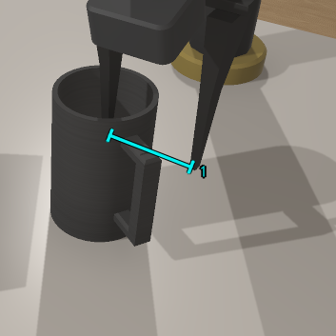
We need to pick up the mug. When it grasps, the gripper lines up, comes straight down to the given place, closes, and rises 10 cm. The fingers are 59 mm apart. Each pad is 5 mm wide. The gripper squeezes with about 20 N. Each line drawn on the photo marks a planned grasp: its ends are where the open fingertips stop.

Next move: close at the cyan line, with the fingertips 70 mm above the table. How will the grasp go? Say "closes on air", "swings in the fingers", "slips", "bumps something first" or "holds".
holds
